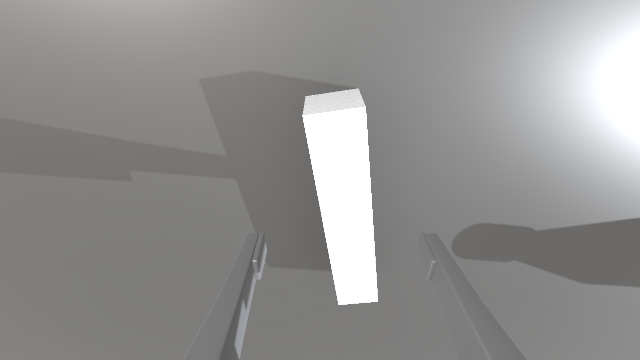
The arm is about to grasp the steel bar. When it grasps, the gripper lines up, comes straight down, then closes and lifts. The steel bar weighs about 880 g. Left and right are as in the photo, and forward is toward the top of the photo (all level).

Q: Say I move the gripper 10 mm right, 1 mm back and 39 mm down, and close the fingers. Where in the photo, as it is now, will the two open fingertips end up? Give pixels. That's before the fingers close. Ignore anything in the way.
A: [293, 196] and [415, 196]

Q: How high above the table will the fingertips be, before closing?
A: 8 mm

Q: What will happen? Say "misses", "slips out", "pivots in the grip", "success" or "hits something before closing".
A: success

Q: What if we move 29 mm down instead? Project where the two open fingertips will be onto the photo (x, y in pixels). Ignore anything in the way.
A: [274, 205] and [403, 205]

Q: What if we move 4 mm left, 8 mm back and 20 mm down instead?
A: [265, 225] and [397, 225]

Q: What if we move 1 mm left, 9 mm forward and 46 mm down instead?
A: [276, 176] and [397, 176]

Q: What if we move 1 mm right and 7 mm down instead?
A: [270, 231] and [415, 231]

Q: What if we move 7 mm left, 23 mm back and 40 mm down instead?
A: [268, 222] and [382, 222]

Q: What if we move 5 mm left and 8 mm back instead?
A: [256, 251] and [403, 252]

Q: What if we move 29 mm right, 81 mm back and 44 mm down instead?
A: [323, 275] and [419, 275]
